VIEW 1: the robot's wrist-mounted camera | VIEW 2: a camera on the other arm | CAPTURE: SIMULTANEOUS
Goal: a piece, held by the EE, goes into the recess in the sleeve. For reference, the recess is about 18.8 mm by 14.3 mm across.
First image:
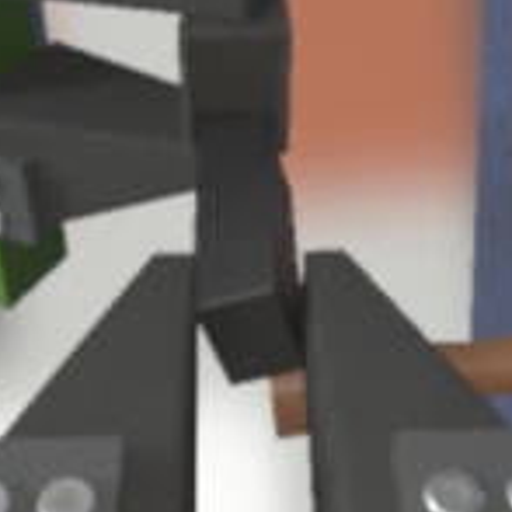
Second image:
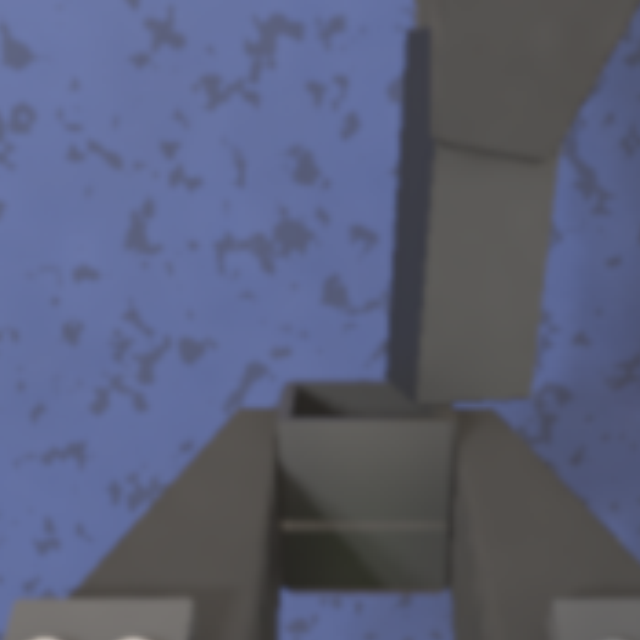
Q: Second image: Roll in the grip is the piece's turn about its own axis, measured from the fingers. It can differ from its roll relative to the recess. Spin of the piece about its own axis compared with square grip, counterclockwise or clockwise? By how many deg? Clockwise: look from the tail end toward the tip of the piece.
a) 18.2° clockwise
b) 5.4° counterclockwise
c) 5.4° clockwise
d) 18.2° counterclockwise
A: d
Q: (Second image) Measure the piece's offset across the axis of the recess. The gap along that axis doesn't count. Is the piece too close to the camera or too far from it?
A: Too far
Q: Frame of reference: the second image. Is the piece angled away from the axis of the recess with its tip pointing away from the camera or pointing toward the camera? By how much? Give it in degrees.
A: 0.0°
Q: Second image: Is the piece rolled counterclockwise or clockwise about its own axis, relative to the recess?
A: Counterclockwise
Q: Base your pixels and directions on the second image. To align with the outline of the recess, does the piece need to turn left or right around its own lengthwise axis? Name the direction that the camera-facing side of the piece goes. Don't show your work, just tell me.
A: Left
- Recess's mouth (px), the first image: (235,94)
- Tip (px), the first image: (245,161)
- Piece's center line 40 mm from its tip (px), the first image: (250,325)
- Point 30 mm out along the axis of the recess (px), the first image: (237,197)
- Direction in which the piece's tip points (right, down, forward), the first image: [-0.02, -0.68, 0.74]
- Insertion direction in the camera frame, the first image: [-0.02, -0.64, 0.76]
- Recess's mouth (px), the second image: (366,400)
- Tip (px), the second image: (456,390)
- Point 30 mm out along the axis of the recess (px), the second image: (367,157)
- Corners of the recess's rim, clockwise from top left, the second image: (295,384), (434,384), (444,418), (289,418)
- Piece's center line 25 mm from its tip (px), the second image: (473,192)
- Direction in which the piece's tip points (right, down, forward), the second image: [-0.04, 0.93, 0.37]
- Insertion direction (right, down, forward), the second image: [0.00, 0.93, 0.37]
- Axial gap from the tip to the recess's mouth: 0.8 mm
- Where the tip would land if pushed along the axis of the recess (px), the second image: (455,396)
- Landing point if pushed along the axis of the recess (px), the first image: (245,158)
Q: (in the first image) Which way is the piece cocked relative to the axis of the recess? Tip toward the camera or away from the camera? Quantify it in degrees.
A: Toward, 2.5°
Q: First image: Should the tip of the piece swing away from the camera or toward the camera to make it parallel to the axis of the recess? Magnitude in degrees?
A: Away, 2.5°
